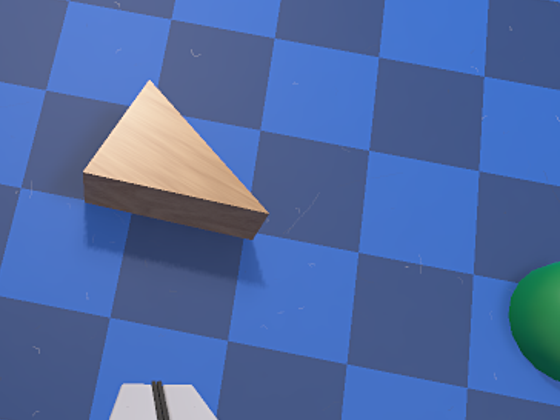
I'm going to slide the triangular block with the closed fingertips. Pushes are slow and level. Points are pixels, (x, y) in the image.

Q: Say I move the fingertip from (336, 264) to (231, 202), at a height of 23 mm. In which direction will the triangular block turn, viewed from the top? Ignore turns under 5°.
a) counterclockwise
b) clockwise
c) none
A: c
